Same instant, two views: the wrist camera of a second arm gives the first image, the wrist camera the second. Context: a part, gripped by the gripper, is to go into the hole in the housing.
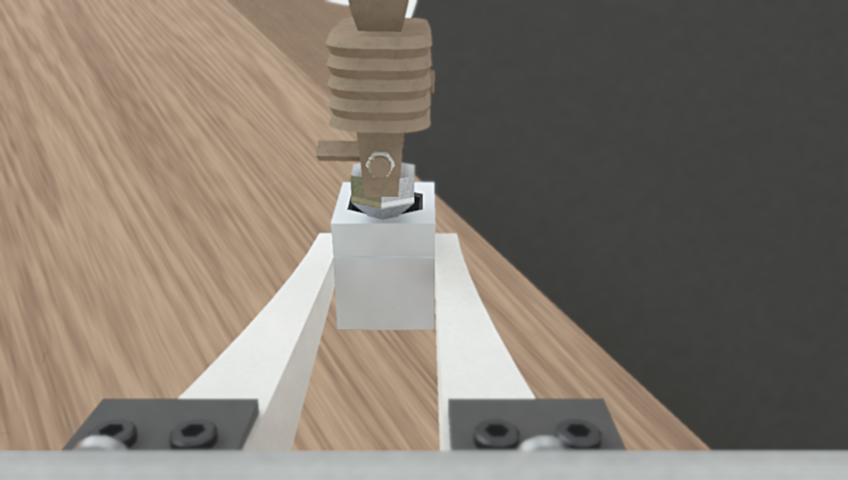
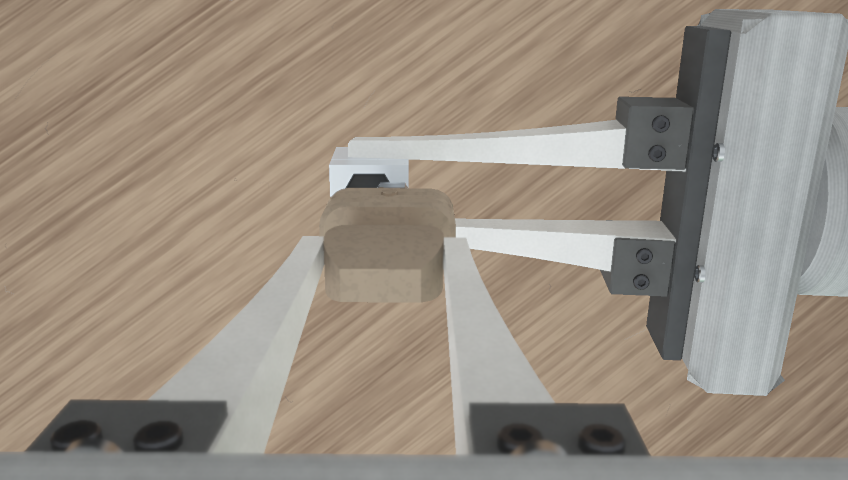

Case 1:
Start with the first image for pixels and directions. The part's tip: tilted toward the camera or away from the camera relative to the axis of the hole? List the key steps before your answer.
If it were straight, the part would be seen about 67° from end-on
It's seen about 69° from end-on
Its back end leans 69 - 67 = 2° away from the camera, so its tip points toward the camera
So: Toward
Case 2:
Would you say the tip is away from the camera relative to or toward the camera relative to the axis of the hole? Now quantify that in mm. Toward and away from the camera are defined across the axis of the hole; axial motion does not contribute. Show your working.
The first image: tip at (383, 213), hole at (385, 201)
The second image: tip at (393, 199), hole at (369, 199)
Let g be the gap along the axis, d the offset away from the first image's camera, and s the offset to the right in the first image
s ≈ -0.5 mm
In the first image it looks -2.3 mm out along the axis: 0.93 g + 0.37 d = -2.3
In the second image it looks 6.7 mm across the axis (right is positive): -0.98 d - 0.21 s = 6.7
Solving: g = 0.2 mm, d = -6.7 mm
So: Toward, 6.7 mm
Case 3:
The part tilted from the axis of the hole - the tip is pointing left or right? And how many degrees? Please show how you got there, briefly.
Tip at (383, 213)
30 mm back along its center line: (382, 56)
If it were straight, that would be at (379, 57)
The difference has a component of 3.1 px right
At about 5.65 px/mm, that's 3.1 / 5.65 = 0.5 mm
Its back end leans asin(0.5 / 30) = 1° that way, so its tip points left
So: Left, 1°
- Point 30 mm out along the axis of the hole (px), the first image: (382, 51)
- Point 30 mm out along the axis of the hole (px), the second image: (364, 233)
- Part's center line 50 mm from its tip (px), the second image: (384, 261)
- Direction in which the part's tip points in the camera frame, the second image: [0.00, -0.32, 0.95]
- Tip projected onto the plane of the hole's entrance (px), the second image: (393, 199)
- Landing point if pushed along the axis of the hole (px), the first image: (383, 214)
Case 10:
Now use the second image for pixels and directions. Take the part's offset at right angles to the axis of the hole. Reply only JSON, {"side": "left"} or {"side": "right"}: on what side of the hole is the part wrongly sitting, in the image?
{"side": "right"}
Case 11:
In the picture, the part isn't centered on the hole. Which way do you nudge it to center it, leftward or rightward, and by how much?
Leftward, 6.7 mm
